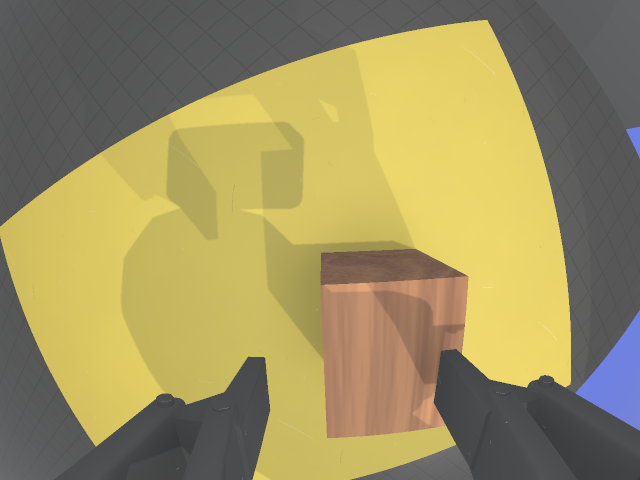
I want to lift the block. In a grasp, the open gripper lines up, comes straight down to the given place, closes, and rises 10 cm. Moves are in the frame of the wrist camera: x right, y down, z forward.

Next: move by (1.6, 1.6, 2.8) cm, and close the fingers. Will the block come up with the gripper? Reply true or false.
true
